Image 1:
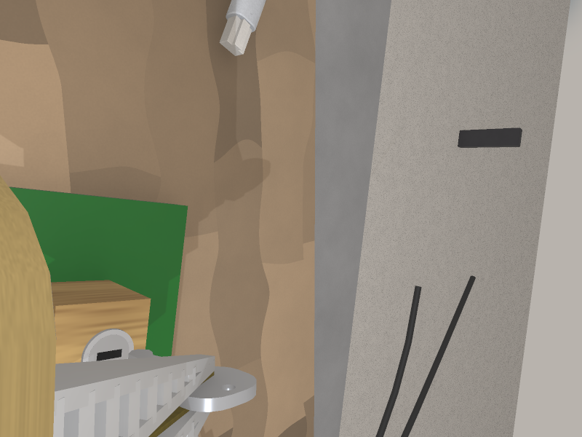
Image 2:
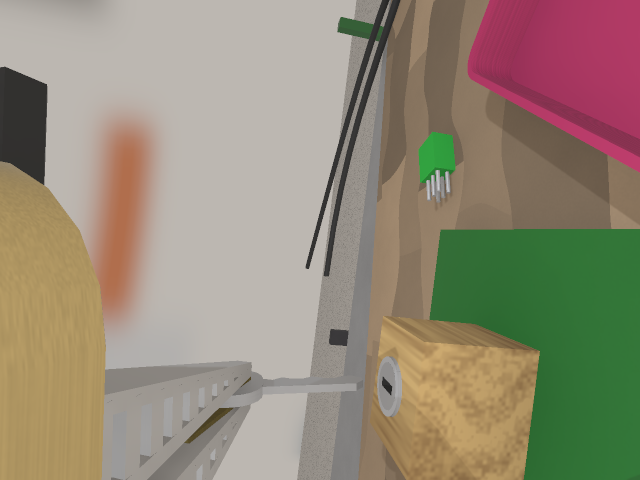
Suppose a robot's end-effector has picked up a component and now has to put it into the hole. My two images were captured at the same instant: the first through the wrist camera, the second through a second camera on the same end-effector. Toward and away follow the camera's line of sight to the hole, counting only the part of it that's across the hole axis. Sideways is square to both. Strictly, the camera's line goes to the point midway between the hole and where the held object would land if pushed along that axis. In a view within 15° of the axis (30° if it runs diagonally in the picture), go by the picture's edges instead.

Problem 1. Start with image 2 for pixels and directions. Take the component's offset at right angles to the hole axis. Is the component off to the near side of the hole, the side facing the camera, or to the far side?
far

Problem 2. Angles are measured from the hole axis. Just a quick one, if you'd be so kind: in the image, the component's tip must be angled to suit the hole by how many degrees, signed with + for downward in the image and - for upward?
+5°

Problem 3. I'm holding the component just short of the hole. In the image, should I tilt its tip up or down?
Down

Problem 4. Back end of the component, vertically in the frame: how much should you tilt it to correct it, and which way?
5°, up

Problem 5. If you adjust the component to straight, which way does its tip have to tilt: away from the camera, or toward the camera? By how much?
Away from the camera, 2 degrees

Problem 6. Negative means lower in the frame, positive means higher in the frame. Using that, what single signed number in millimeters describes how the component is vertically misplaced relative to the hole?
+0.6 mm

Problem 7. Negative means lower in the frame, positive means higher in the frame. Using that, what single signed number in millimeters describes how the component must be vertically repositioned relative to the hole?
-0.6 mm
